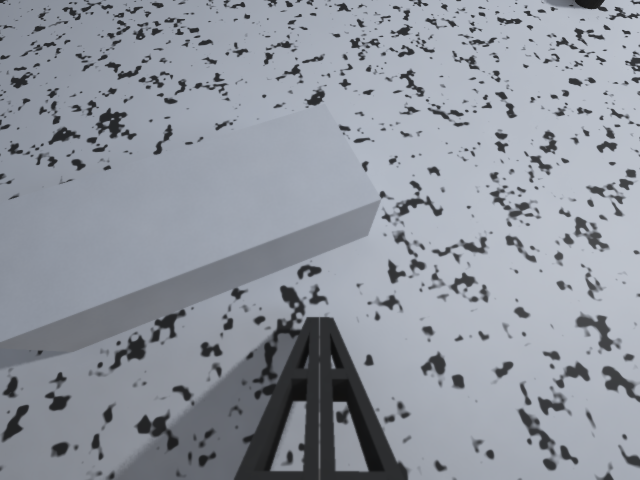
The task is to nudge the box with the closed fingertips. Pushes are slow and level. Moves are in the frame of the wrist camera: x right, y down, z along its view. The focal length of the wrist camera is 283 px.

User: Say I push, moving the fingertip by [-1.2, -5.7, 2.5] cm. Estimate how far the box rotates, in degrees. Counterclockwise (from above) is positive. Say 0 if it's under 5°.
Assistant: 27

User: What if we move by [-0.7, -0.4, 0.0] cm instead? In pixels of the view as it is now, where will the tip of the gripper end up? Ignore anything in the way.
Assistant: [302, 315]
